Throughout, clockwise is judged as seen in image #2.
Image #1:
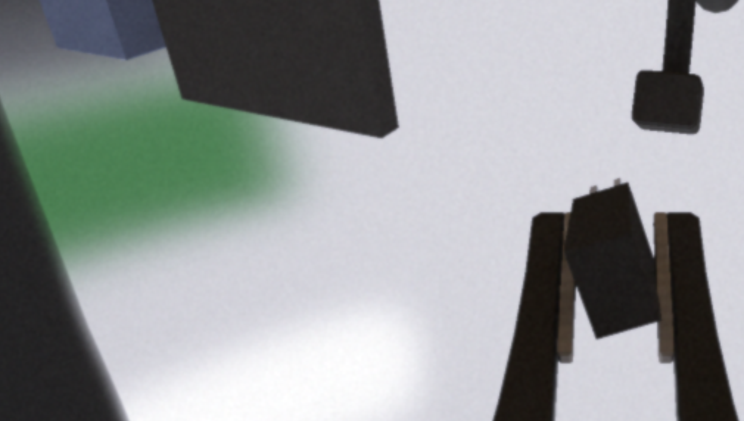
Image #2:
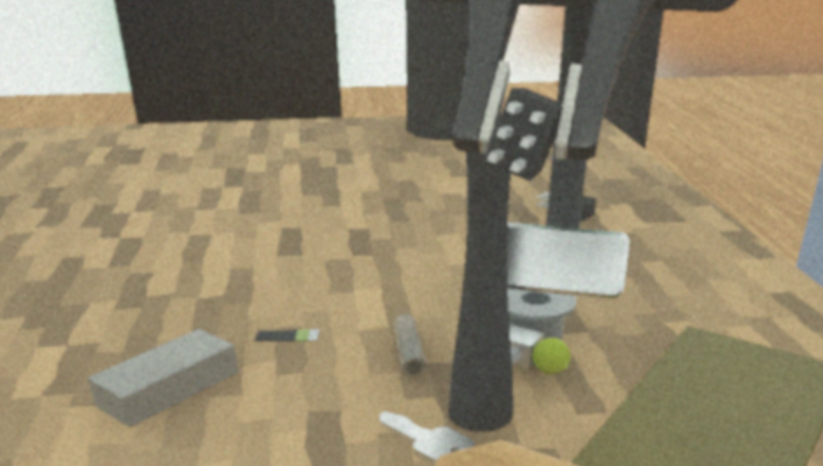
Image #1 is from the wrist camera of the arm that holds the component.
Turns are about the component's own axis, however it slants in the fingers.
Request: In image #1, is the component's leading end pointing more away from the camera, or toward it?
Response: Away
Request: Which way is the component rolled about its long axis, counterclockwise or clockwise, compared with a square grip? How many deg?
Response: 18 degrees clockwise
